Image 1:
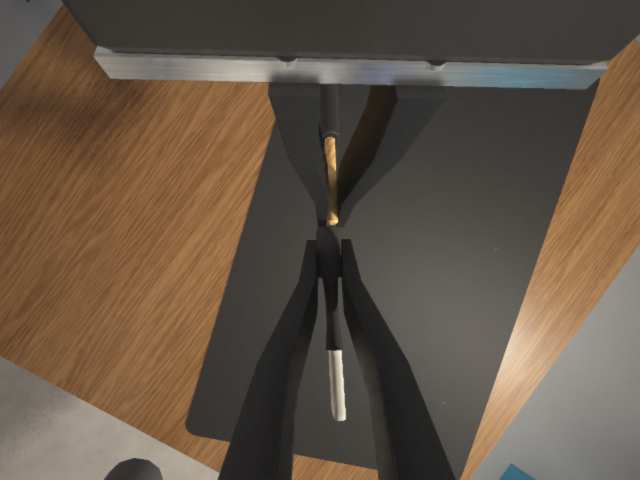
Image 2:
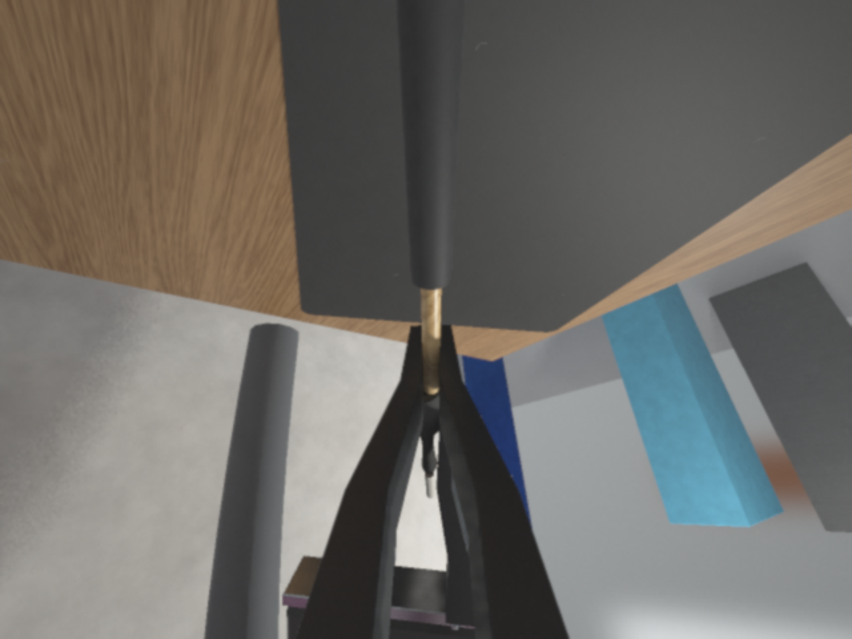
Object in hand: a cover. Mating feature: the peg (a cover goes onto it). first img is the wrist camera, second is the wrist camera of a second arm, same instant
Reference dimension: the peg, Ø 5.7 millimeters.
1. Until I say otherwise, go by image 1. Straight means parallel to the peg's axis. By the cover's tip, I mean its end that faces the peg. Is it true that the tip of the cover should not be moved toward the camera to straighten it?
No

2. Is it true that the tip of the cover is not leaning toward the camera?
Yes

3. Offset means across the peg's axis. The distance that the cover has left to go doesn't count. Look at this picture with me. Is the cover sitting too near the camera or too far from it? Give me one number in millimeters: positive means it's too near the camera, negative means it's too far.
-1.7 mm

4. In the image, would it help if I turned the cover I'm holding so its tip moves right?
Yes

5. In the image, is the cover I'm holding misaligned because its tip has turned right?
No

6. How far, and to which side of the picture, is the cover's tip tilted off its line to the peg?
2° to the left

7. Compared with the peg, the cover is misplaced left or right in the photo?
Left

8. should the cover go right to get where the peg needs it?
yes

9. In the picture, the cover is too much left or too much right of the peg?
Too much left
